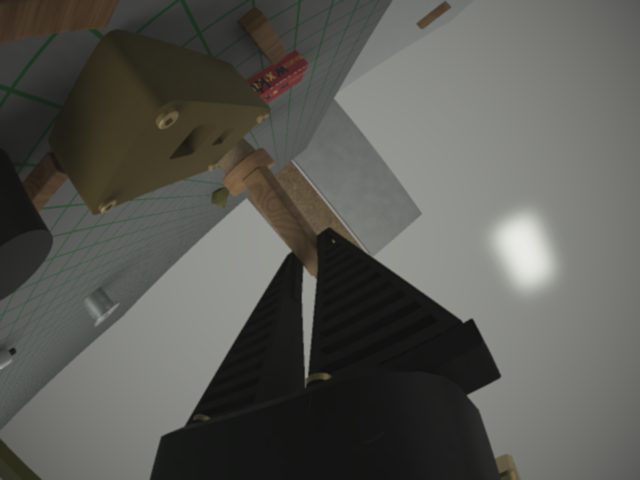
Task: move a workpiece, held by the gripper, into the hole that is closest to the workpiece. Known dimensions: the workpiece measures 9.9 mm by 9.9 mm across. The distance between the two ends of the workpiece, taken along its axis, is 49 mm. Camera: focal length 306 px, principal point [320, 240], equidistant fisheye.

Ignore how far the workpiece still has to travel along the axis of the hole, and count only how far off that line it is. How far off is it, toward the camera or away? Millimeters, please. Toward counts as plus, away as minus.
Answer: +4.4 mm
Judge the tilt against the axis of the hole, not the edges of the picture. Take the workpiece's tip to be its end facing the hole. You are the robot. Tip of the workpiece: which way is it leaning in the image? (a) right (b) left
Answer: a
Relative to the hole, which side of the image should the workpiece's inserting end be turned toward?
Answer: Left
